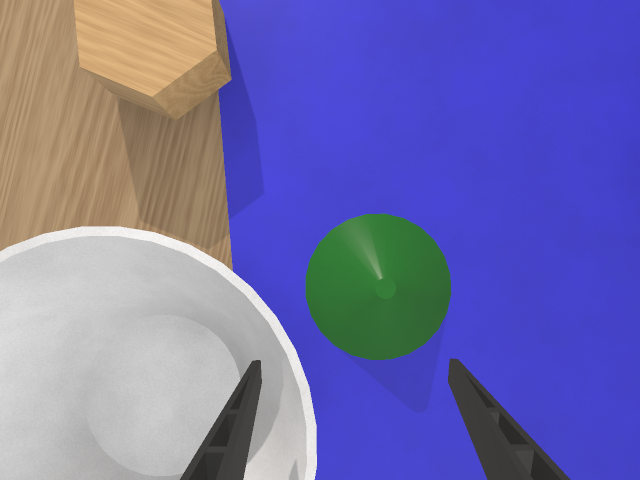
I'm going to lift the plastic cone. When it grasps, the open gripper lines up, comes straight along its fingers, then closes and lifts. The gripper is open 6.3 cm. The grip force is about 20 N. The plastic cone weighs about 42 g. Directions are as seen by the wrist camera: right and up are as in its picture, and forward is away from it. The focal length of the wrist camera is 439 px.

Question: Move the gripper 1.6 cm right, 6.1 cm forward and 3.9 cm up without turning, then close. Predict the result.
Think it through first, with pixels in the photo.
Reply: Open fingertips: [311, 251] and [444, 250]
Their height above the table: 1.8 cm
Way in: clear.
The fingers overlap it by 0.6 cm from their tips.
They meet a corner or a slope.
That's too steep for friction to hold.
Answer: It slips out as the fingers close.

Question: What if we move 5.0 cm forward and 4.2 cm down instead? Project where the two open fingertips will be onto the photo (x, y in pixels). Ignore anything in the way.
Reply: [276, 431] and [415, 430]

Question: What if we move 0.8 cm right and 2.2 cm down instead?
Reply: [284, 438] and [472, 436]

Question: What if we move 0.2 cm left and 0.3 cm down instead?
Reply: [254, 381] and [441, 380]

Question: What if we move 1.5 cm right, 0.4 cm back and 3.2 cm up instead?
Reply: [305, 277] and [497, 275]

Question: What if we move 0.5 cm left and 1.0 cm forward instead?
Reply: [250, 363] and [426, 362]

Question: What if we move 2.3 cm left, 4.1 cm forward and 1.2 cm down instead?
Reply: [219, 371] and [365, 370]

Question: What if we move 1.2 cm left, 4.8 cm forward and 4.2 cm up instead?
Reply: [248, 246] and [389, 244]

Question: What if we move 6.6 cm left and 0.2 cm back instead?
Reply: [63, 373] and [252, 372]
